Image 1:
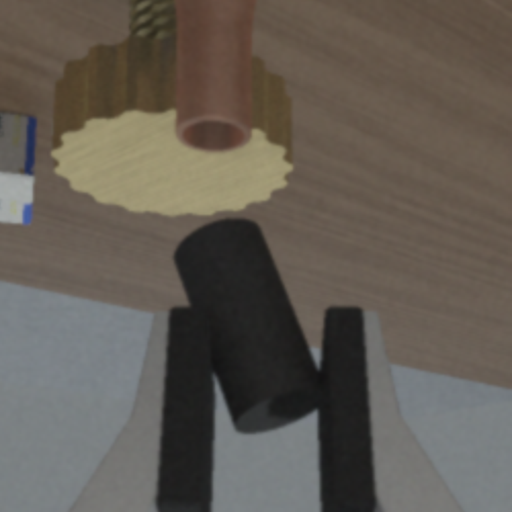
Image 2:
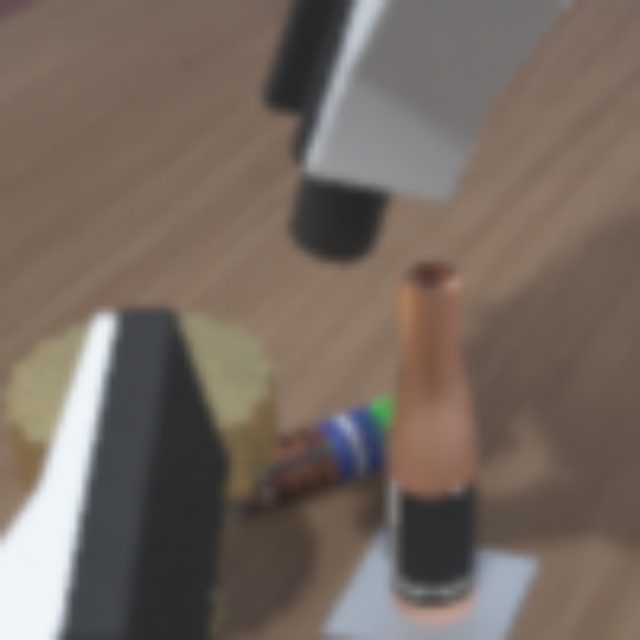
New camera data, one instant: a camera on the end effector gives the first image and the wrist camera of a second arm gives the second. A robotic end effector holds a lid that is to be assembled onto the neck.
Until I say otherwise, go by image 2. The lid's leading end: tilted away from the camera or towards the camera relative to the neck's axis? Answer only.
away
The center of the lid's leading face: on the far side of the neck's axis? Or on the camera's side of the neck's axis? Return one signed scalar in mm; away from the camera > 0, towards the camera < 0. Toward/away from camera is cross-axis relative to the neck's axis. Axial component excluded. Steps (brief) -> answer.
Image 2: leading end at (332, 232), neck at (430, 274)
Image 1: leading end at (217, 245), neck at (213, 136)
Let g be the gap along the axis, d the offset away from image 2's camera, and s the offset to the right in image 2
s ≈ -16.0 mm
In image 2 it looks 6.9 mm out along the axis: 0.88 g + 0.48 d + 0.02 s = 6.9
In image 1 it looks 0.8 mm across the axis (right is positive): -0.98 d + 0.19 s = 0.8
Solving: g = 10.3 mm, d = -3.9 mm
=> -3.9
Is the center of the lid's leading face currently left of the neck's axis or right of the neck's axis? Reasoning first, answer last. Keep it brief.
Leading end at (332, 232), neck at (430, 274)
Gap along the axis ≈ 10.2 mm
Pushed straight on, it lands at (334, 287)
Its miss has a component of 95.8 px left
Scale that way ≈ 6.01 px/mm
Offset = 95.8 / 6.01 = 15.9 mm
=> left
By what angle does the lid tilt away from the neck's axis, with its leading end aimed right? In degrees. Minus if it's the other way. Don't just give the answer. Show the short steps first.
Leading end at (332, 232)
10 mm back along its center line: (345, 188)
If it were straight, that would be at (330, 176)
The difference has a component of 14.9 px right
At about 6.31 px/mm, that's 14.9 / 6.31 = 2.4 mm
Its tail end leans asin(2.4 / 10) = 14° that way, so its leading end points left
=> -14
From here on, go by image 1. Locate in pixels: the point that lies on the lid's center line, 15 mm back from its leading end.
(248, 325)
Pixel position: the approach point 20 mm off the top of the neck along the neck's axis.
(211, 269)
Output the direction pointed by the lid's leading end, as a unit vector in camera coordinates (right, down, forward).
[-0.34, -0.88, 0.34]
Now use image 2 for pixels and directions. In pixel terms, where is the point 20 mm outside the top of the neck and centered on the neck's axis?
(430, 165)
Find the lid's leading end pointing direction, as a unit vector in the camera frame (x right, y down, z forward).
[-0.31, 0.60, 0.74]
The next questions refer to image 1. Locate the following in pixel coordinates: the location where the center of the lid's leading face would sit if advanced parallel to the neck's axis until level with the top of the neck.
(218, 184)
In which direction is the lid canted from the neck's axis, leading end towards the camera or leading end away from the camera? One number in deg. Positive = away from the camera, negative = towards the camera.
11
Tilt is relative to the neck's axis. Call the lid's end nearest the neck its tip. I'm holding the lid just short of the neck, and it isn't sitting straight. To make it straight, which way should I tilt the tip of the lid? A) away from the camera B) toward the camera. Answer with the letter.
B
